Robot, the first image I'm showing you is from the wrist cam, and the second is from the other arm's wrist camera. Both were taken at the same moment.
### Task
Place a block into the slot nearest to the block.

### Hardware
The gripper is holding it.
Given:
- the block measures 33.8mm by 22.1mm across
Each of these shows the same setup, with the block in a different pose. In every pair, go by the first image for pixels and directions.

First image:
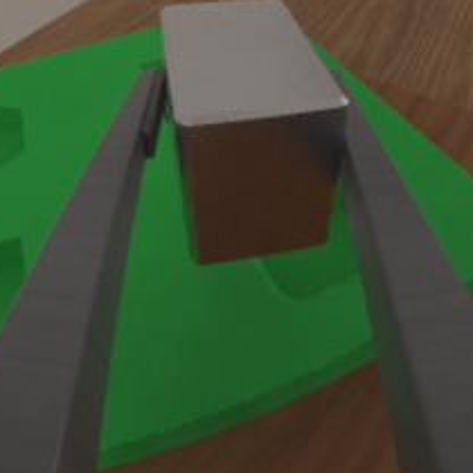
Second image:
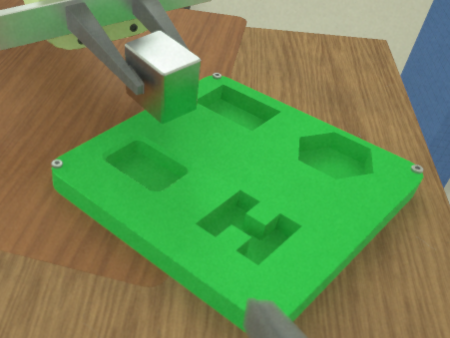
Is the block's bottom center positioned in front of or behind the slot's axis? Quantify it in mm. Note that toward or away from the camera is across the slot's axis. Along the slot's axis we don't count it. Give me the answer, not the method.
In front, 14.0 mm
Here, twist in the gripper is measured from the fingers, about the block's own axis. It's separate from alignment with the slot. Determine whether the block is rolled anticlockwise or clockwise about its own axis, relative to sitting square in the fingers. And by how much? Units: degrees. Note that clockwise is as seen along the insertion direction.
Anticlockwise, 11 degrees
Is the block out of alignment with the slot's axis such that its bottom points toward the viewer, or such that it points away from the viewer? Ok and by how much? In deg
Toward, 3 degrees
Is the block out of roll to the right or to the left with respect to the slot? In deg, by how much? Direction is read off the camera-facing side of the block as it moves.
Left, 12 degrees
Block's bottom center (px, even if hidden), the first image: (241, 186)
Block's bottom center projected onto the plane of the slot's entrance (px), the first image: (252, 267)

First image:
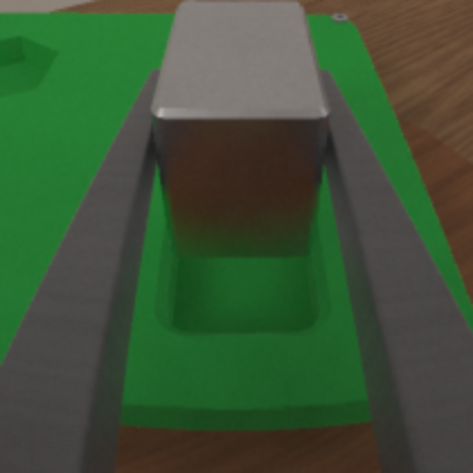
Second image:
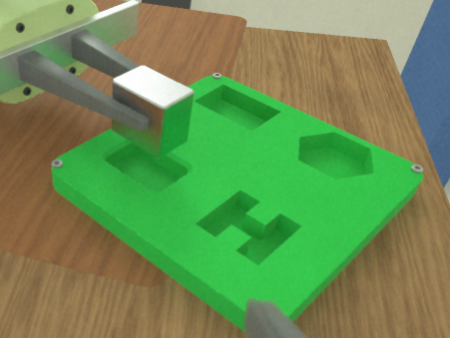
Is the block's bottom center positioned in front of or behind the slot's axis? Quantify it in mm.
0.0 mm
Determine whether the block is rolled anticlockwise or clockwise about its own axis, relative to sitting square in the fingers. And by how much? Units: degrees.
0 degrees
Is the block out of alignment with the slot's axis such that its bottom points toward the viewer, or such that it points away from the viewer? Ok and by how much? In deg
0 degrees
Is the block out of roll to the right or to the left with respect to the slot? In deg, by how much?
0 degrees
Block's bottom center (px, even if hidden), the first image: (241, 186)
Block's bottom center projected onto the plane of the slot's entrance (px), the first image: (241, 244)

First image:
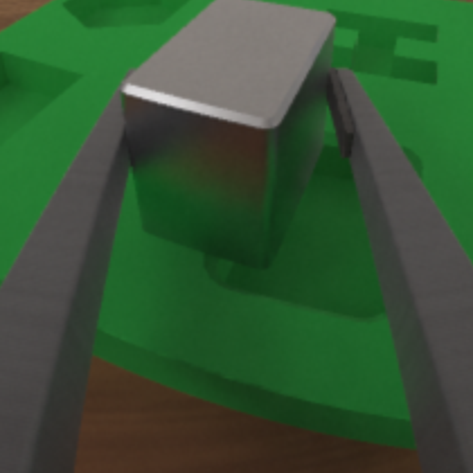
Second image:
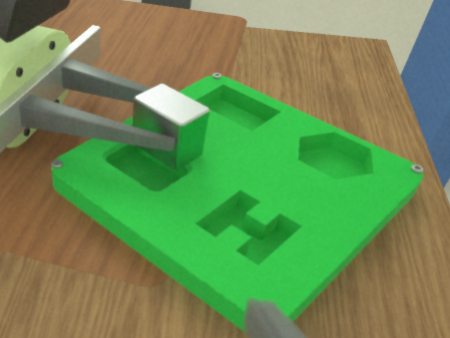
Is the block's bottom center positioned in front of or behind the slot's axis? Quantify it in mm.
Behind, 3.6 mm
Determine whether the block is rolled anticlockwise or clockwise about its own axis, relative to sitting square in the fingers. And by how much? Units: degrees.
Clockwise, 22 degrees
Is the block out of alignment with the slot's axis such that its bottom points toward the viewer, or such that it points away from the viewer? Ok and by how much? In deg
0 degrees
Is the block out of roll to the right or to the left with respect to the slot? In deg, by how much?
Left, 1 degree
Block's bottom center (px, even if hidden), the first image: (240, 187)
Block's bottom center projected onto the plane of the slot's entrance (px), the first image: (240, 188)
